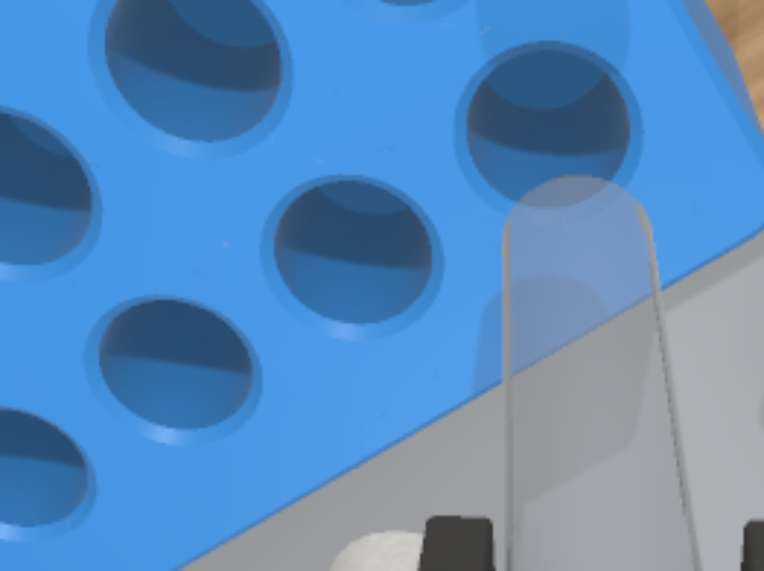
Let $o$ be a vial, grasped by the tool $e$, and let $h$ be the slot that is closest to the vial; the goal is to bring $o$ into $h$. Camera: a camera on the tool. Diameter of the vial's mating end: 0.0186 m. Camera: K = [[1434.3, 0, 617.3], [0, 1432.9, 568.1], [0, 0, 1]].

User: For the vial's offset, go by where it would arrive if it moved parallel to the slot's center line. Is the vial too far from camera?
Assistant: Yes

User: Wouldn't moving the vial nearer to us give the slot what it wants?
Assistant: Yes

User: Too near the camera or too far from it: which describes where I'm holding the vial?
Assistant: Too far from it.

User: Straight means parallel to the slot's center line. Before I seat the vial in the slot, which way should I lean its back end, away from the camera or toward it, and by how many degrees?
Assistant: Toward the camera, by 6 degrees.

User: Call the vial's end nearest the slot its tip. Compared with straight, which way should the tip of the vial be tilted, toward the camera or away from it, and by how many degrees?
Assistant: Away from the camera, 6°

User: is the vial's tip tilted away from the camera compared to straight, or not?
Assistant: no

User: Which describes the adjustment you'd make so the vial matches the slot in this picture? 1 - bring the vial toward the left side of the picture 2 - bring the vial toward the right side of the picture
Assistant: 1
